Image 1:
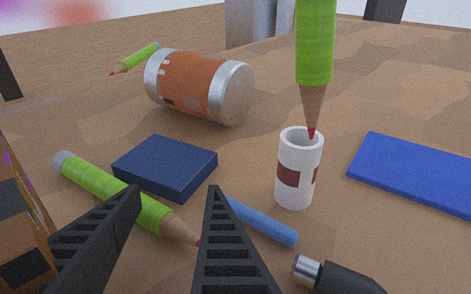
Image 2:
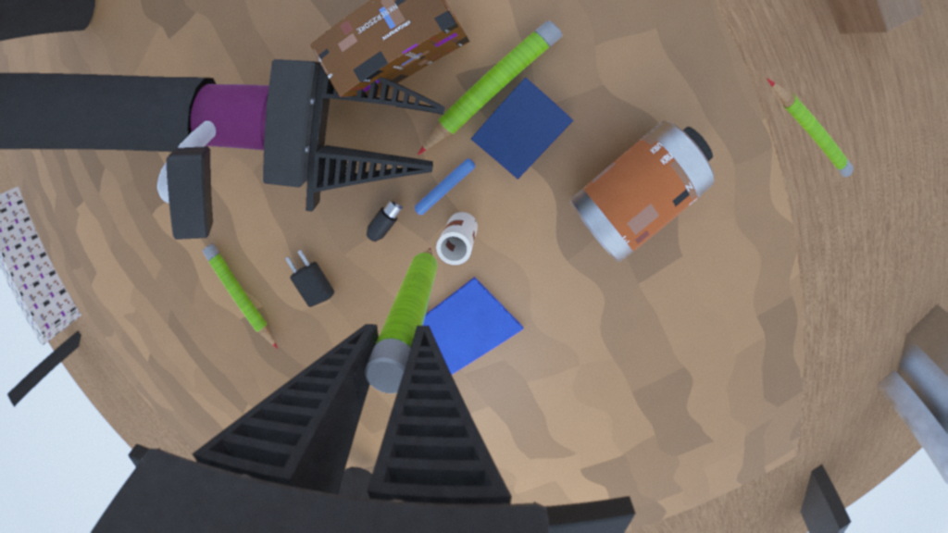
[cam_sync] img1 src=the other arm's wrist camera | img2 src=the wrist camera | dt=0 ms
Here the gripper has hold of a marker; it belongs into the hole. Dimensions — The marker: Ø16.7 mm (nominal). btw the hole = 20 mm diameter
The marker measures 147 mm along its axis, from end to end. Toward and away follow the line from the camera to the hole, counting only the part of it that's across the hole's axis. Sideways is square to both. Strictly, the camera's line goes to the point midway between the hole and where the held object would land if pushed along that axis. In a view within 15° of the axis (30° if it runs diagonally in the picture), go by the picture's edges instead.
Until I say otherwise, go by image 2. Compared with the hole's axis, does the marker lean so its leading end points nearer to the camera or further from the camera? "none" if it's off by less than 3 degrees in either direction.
Further
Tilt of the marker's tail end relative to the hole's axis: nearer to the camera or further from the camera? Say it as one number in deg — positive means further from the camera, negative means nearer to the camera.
-7
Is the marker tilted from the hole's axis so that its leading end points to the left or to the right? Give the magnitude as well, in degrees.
Left, 3 degrees
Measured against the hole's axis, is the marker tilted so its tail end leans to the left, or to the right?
Right
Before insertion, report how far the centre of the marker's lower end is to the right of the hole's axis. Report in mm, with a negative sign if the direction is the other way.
-15.6
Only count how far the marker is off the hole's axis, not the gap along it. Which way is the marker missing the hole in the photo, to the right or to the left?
It's missing it to the left.
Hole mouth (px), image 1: (301, 136)
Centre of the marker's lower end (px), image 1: (311, 139)
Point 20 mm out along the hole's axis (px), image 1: (306, 107)
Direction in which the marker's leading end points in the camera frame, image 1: [0.11, 0.87, 0.49]
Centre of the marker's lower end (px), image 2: (430, 249)
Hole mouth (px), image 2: (453, 248)
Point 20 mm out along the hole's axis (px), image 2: (449, 260)
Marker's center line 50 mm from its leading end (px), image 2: (420, 275)
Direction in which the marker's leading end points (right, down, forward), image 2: [0.00, -0.36, 0.93]
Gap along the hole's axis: 9.2 mm
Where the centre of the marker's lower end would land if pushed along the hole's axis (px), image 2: (432, 244)
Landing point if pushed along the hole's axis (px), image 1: (308, 152)
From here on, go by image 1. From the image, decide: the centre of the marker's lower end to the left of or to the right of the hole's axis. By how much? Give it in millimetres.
Right, 5.3 mm
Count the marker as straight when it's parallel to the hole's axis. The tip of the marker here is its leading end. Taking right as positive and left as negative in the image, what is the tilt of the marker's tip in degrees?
7°
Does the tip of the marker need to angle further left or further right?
Further left
